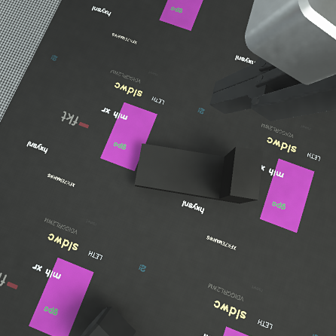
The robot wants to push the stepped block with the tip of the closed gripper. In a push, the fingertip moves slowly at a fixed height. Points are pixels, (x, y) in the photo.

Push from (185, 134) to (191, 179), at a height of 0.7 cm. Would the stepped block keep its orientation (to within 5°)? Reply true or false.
false
